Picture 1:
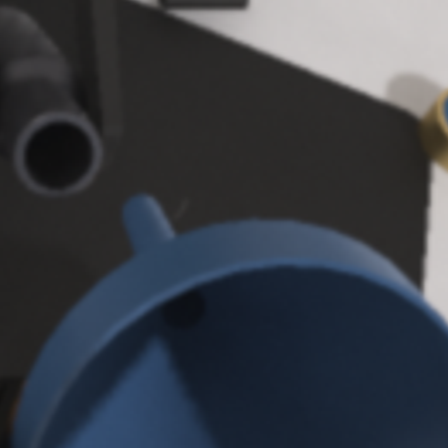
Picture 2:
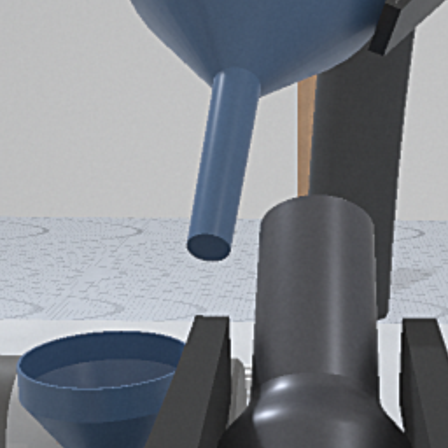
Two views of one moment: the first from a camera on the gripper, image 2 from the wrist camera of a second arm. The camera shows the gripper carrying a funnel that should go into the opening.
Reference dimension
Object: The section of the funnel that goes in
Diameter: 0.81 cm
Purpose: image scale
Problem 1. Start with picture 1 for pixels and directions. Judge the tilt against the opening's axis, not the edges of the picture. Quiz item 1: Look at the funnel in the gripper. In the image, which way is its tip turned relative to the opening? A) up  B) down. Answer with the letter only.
A
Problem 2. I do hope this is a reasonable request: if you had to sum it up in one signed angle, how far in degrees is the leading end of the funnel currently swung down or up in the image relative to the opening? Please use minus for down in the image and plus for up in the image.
+3°
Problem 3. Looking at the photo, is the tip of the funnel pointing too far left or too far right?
It's pointing too far right.
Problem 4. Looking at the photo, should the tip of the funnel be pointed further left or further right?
It should be pointed further left.
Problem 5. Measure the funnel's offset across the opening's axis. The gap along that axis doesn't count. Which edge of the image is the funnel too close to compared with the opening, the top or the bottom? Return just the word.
bottom
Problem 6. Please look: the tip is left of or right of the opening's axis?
right
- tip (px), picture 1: [140, 212]
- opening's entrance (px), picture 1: [58, 155]
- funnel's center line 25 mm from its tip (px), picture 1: [169, 276]
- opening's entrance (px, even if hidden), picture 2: [316, 228]
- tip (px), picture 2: [208, 248]
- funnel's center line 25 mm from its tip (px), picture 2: [229, 128]
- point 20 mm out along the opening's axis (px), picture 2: [317, 120]
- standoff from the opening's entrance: 2 mm
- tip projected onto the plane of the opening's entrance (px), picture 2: [207, 261]
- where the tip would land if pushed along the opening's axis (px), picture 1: [137, 208]
